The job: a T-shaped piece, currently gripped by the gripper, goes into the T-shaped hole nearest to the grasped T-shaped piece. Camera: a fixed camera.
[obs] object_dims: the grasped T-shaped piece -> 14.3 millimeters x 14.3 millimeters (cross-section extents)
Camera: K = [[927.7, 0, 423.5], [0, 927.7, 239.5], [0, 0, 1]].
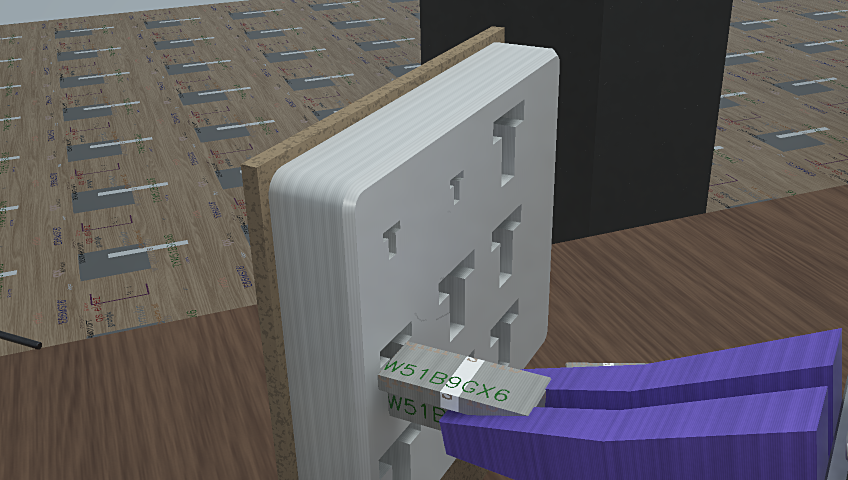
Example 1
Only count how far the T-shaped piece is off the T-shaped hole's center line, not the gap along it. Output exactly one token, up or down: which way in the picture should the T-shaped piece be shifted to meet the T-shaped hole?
up
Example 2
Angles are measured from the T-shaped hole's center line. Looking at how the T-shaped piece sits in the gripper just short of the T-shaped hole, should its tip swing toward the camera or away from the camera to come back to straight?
Its tip should swing 2° away from the camera.
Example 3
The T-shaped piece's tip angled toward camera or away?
toward
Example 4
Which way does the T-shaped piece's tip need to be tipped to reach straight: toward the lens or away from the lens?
Away from the lens, by 2°.
